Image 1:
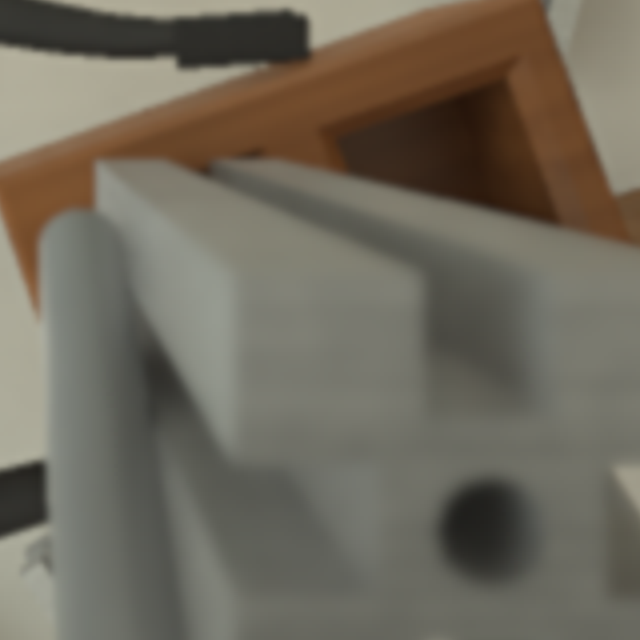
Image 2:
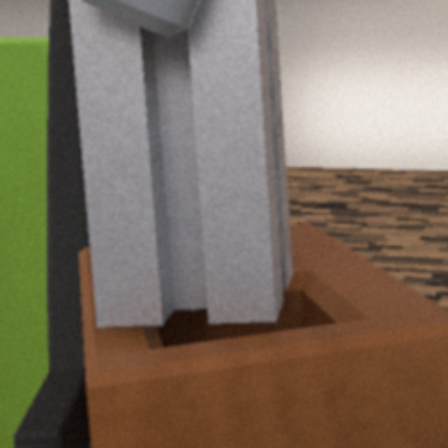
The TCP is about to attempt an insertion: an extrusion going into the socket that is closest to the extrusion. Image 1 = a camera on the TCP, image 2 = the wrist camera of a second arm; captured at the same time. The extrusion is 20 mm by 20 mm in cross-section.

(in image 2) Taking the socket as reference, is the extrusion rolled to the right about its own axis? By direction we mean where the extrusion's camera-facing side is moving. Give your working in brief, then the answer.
Across its leading end, its midline runs from [122, 300] to [285, 295]
Matched to the socket, that would run from [119, 308] to [283, 287]
So it's rolled about 20° to the left
Answer: no
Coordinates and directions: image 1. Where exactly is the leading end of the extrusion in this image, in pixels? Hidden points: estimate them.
[186, 250]
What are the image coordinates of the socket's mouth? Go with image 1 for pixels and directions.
[198, 288]
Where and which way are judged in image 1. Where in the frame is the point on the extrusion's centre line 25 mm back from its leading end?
[226, 287]
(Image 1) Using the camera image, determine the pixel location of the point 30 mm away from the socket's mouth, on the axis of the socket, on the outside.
[255, 344]
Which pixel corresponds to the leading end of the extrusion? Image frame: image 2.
[203, 297]
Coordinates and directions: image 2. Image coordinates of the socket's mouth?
[241, 304]
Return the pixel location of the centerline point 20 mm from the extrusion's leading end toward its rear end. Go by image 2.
[191, 133]
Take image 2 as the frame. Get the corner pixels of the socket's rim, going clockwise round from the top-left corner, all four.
[149, 294], [300, 275], [347, 316], [166, 341]
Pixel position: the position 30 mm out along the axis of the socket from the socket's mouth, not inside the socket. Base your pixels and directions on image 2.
[224, 59]
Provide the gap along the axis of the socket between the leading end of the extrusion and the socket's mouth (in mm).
1.5 mm
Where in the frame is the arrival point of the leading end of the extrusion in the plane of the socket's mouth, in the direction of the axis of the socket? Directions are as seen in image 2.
[204, 309]
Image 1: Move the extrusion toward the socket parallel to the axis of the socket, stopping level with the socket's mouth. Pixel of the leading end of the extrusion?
[184, 249]
